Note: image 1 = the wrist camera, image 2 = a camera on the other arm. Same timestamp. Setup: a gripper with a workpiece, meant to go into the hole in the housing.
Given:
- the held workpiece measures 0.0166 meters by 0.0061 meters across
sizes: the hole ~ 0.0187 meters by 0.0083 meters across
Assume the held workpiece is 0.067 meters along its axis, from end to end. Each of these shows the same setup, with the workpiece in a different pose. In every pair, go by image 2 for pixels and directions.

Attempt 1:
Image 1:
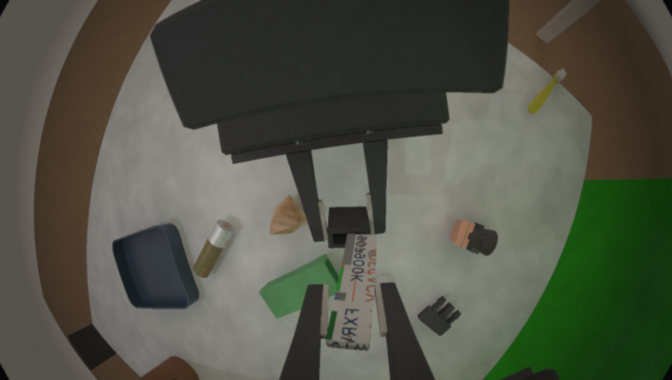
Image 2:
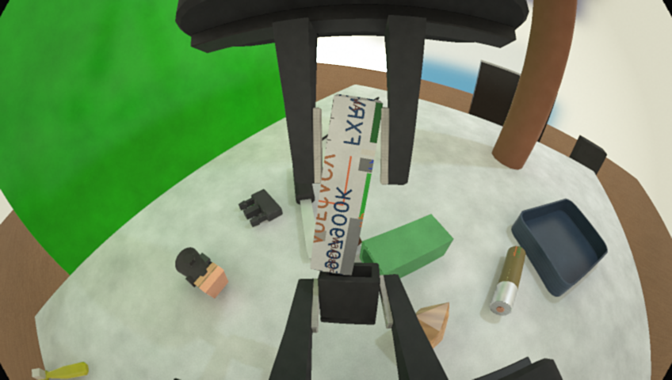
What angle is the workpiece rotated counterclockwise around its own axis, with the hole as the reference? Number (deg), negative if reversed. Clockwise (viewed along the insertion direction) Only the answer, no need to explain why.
2
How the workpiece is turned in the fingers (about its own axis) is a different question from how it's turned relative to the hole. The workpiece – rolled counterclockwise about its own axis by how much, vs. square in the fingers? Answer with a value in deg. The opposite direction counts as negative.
2
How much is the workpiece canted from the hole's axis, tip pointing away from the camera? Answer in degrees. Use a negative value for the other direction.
-1
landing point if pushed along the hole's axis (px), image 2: (331, 273)

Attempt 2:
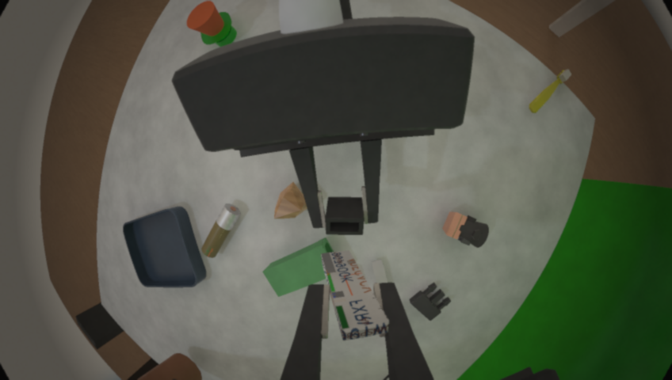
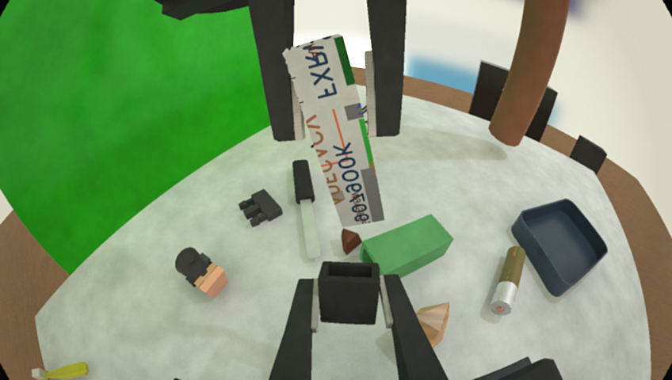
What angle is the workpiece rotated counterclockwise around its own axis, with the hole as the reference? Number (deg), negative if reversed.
1
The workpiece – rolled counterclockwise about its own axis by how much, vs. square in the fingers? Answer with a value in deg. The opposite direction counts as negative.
2
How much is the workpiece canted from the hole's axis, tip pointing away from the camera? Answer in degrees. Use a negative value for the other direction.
22
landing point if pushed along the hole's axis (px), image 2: (361, 265)

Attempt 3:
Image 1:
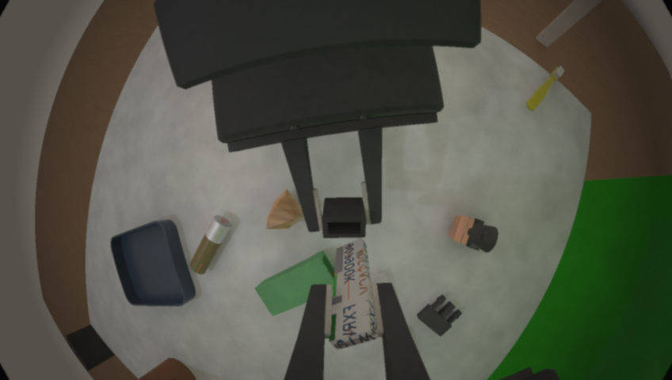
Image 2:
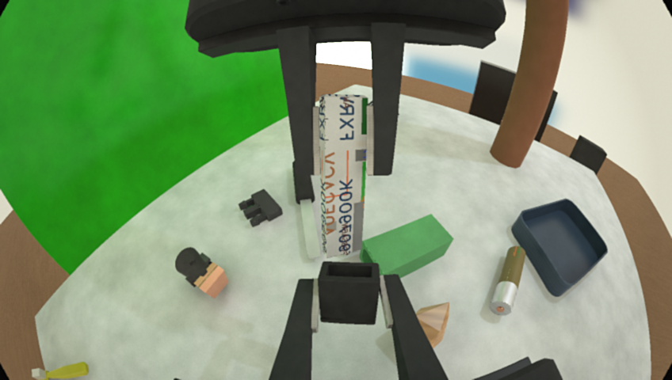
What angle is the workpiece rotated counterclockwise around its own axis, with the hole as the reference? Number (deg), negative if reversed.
28
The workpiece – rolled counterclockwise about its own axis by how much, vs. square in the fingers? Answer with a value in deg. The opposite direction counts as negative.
27
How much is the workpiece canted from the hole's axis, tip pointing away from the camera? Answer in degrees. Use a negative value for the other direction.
6
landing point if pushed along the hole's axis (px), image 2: (341, 257)

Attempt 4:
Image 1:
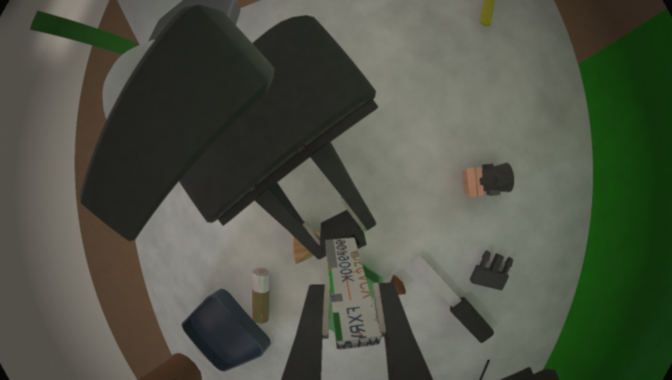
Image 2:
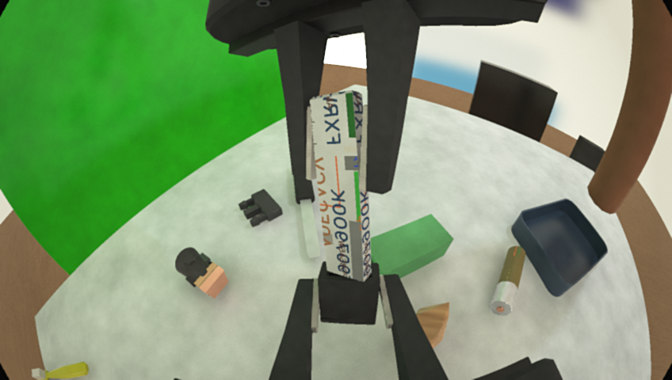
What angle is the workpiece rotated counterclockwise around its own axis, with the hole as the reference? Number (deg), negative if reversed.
-28
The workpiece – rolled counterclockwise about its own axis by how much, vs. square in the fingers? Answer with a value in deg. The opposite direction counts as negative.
0
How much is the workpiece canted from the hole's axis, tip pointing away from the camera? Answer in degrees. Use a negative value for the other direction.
0
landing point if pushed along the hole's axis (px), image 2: (348, 277)
